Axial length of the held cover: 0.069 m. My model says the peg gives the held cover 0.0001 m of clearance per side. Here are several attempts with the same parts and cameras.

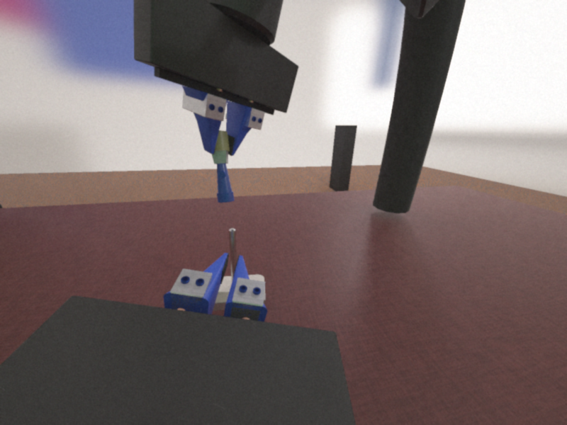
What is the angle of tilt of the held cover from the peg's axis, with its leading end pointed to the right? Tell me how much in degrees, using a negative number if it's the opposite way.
4

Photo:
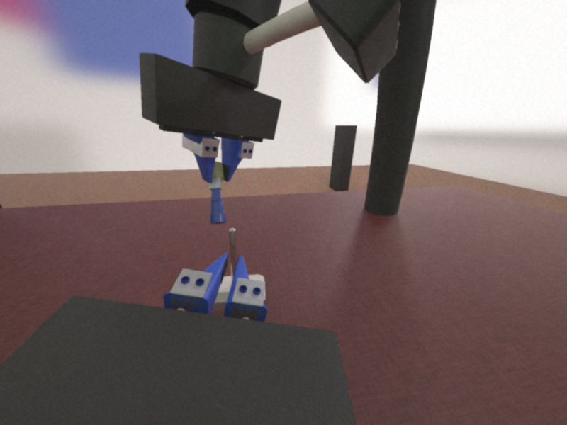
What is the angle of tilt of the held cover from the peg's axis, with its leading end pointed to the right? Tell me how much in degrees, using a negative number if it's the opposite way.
1

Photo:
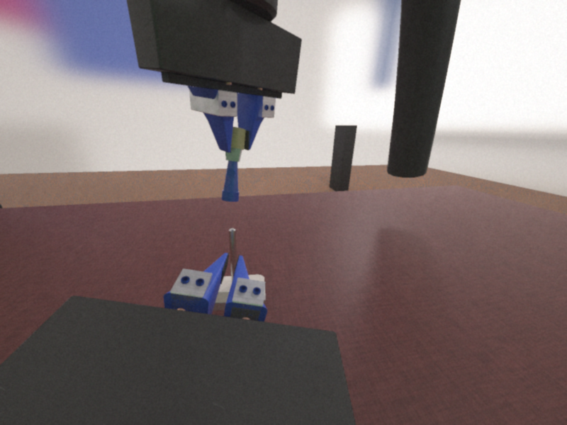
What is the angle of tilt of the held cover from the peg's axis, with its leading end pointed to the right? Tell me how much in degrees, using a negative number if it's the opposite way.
-7

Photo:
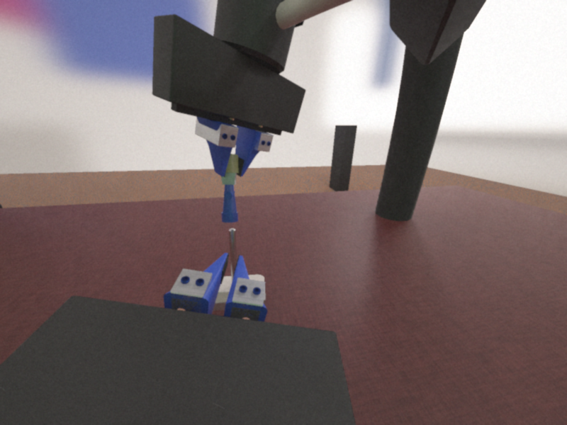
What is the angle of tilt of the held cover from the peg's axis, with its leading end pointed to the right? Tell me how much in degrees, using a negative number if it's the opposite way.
-2

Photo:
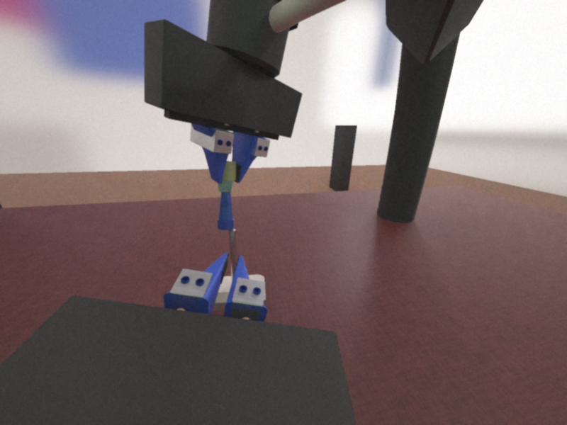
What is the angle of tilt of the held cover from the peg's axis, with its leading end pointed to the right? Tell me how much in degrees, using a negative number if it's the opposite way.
-4

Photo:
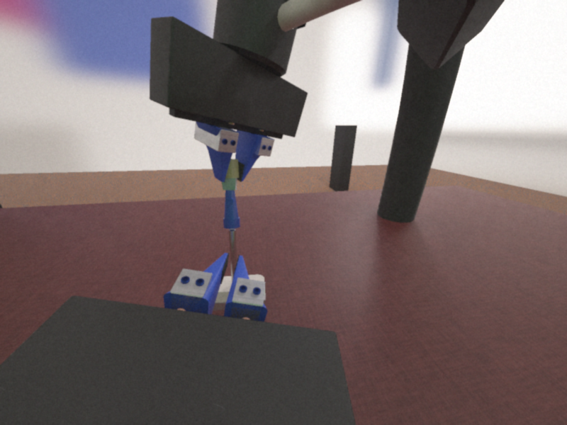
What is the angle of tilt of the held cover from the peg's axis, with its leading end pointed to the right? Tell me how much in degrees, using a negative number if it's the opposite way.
0

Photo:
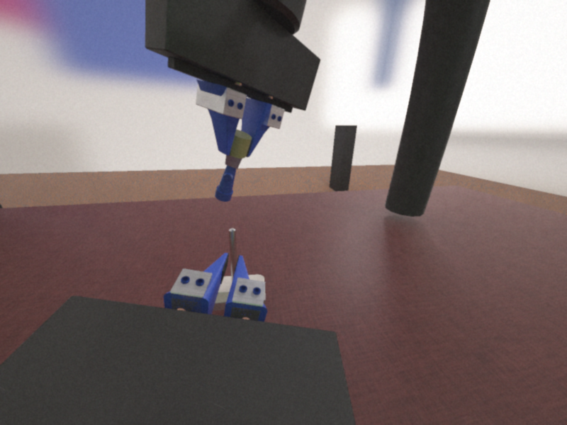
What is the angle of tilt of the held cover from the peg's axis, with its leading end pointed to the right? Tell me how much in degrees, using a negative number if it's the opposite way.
-16

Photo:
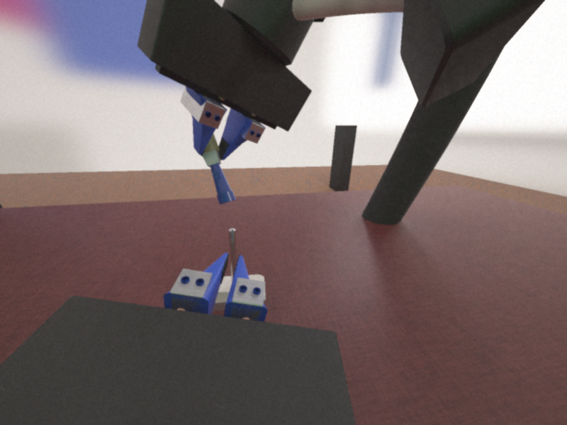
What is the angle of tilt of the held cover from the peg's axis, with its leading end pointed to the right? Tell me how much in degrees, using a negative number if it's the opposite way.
16
